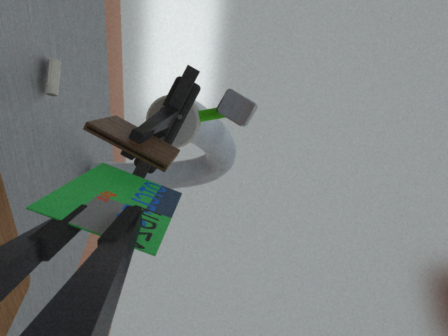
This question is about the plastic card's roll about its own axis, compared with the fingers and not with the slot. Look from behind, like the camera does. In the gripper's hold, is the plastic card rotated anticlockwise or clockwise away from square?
It's rotated clockwise by 20 degrees.
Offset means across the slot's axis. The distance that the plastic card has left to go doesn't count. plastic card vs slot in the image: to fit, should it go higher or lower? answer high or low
high
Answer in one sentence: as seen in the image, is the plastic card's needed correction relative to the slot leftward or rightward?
Its needed correction is leftward.
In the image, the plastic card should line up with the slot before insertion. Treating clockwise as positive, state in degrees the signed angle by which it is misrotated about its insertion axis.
-7°
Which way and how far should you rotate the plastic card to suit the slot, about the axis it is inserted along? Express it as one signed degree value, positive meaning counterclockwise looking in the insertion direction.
-7°
